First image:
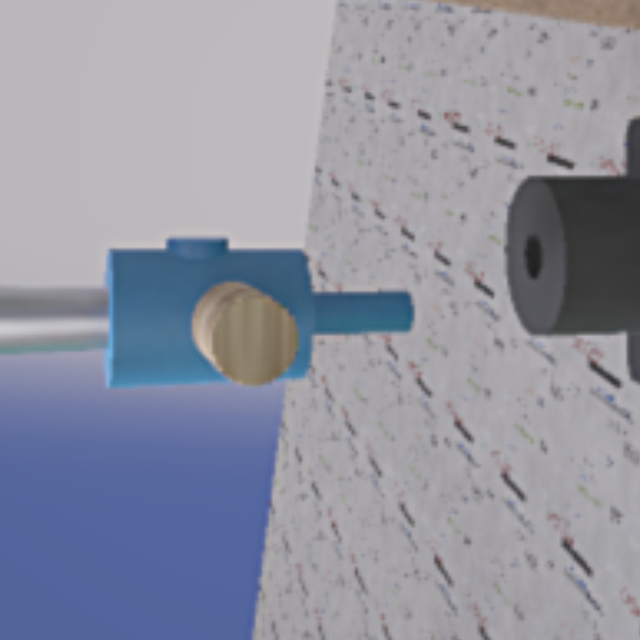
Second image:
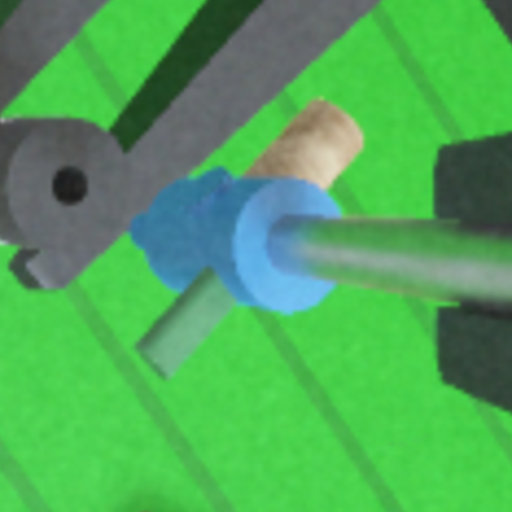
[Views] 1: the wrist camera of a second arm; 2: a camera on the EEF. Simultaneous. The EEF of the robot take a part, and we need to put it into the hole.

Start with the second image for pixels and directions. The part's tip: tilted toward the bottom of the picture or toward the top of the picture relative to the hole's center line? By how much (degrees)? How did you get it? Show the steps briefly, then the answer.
Tip at (144, 230)
50 mm back along its center line: (491, 264)
If it were straight, that would be at (491, 278)
The difference has a component of 13.2 px toward the top of the picture
At about 14.45 px/mm, that's 13.2 / 14.45 = 0.9 mm
Its tail end leans asin(0.9 / 50) = 1° that way, so its tip points toward the bottom of the picture
Answer: Down, 1°

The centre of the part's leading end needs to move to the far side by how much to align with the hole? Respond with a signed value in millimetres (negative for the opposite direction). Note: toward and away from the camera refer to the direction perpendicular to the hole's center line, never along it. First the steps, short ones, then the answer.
The second image: tip at (144, 230), hole at (70, 185)
The first image: tip at (408, 311), hole at (533, 256)
Let g be the gap along the axis, d the offset away from the second image's camera, and s the offset downward in the second image
s ≈ 3.5 mm
In the second image it looks 7.5 mm out along the axis: 0.44 g + 0.9 d - 0.02 s = 7.5
In the first image it looks 10.7 mm out along the axis: 0.93 g - 0.22 d + 0.3 s = 10.7
Solving: g = 11.1 mm, d = 3.0 mm
Answer: -3.0

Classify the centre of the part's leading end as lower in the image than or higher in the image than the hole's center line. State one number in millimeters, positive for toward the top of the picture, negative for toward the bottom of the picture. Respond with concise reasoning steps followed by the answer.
Tip at (144, 230), hole at (70, 185)
Gap along the axis ≈ 11.1 mm
Pushed straight in, it lands at (92, 223)
Its miss has a component of 34.4 px toward the bottom of the picture
Scale that way ≈ 9.86 px/mm
Offset = 34.4 / 9.86 = 3.5 mm
Answer: -3.5

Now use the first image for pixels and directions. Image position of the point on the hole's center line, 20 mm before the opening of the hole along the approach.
(308, 261)

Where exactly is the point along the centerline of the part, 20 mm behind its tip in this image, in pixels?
(172, 316)

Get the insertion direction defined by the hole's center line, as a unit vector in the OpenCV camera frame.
[0.97, 0.00, 0.25]

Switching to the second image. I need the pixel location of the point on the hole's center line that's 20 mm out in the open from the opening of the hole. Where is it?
(167, 195)

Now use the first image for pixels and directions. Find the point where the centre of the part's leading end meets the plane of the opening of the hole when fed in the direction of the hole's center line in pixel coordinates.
(530, 307)

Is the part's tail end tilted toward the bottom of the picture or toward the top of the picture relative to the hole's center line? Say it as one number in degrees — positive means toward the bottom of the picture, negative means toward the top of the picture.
-1

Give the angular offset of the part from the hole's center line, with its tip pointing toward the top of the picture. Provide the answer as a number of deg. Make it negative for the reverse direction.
-1
